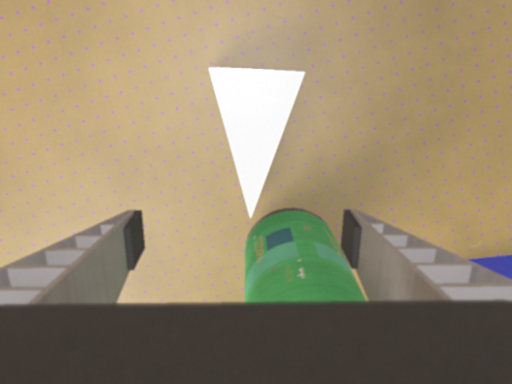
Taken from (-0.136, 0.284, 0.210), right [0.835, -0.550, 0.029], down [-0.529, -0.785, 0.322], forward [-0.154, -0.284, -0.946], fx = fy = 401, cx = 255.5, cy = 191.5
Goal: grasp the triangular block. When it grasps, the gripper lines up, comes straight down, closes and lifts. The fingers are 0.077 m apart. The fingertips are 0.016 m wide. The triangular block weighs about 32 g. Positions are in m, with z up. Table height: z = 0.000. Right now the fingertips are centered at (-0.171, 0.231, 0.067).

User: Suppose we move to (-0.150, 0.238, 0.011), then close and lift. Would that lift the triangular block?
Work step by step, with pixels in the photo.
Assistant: Open fingertips: (195, 151) and (346, 152)
Their height above the table: 0.011 m
Way in: clear.
The fingers overlap it by 0.012 m from their tips.
Width at the pads: 0.022 m
Once gripped, the pads press on it about 15° from head-on.
Weight: about 32 g
Center of mass: (254, 119), 0.016 m horizontally from the middle of where it's gripped
The pads can hold that.
Answer: Yes.

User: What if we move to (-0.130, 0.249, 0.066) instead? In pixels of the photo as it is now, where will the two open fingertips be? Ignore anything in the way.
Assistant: (205, 132) and (416, 133)

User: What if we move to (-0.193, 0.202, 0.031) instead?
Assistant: (162, 266) and (315, 265)

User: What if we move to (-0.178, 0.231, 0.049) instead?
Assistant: (141, 220) and (318, 220)

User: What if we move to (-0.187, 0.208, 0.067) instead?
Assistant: (149, 292) and (337, 290)

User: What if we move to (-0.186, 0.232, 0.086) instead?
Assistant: (94, 272) and (316, 270)

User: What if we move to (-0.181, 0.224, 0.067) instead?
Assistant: (135, 255) and (328, 254)

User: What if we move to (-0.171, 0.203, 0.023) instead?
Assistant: (199, 235) and (348, 235)

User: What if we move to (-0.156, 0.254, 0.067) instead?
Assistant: (137, 160) and (347, 160)
